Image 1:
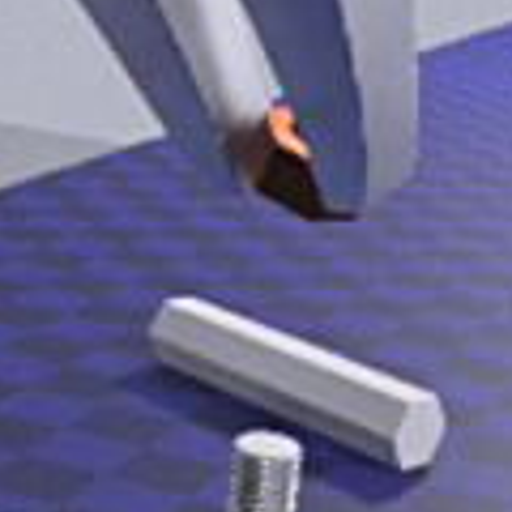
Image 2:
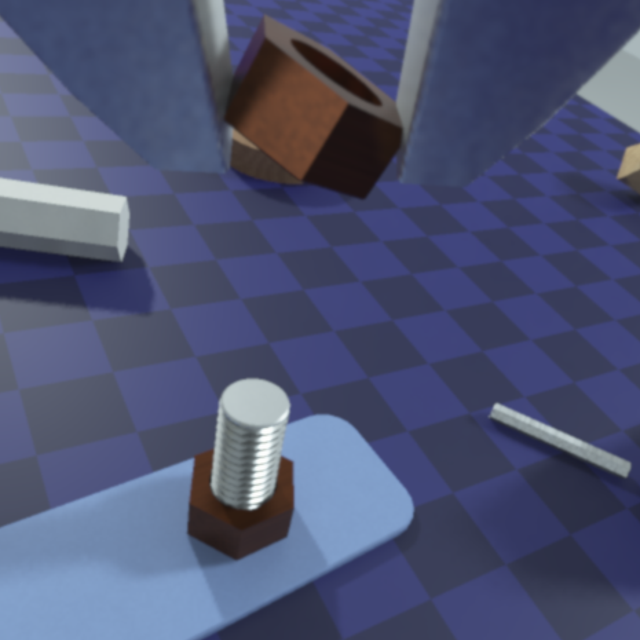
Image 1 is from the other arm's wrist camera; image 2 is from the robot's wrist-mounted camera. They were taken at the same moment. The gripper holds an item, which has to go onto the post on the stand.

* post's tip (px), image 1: (268, 444)
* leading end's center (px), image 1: (297, 190)
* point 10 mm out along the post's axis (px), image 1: (274, 390)
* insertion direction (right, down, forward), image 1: [-0.11, 0.98, 0.16]
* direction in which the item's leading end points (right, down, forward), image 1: [-0.41, 0.84, 0.35]
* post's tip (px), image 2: (255, 401)
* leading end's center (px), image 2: (294, 146)
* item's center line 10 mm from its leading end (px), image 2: (336, 74)
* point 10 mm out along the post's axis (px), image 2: (262, 357)
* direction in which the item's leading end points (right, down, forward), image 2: [-0.55, 0.69, 0.46]
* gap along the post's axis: 45 mm
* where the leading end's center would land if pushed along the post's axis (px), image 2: (255, 401)
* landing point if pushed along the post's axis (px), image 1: (268, 444)

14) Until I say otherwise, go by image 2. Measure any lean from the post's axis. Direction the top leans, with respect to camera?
Away from the camera.

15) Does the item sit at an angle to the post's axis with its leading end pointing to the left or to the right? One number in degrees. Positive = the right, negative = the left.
-21

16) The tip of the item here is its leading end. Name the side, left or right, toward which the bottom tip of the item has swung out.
left
